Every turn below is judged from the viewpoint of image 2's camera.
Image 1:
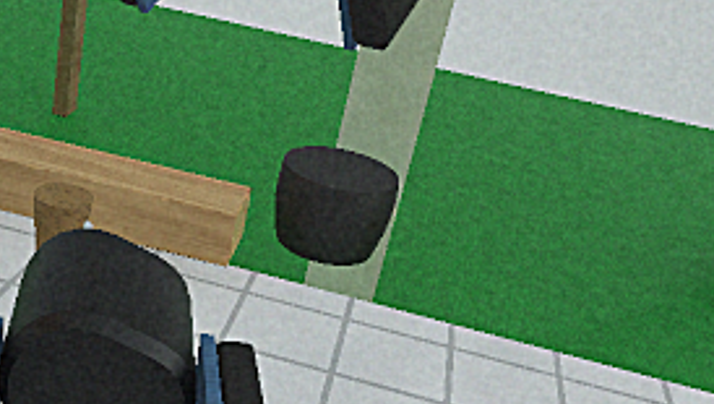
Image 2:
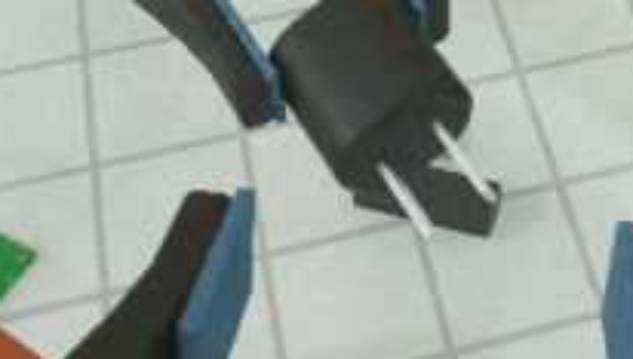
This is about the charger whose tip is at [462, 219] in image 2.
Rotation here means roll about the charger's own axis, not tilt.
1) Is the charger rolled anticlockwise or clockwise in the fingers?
anticlockwise

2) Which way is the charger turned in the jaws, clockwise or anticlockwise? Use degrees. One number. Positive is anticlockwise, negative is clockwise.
24
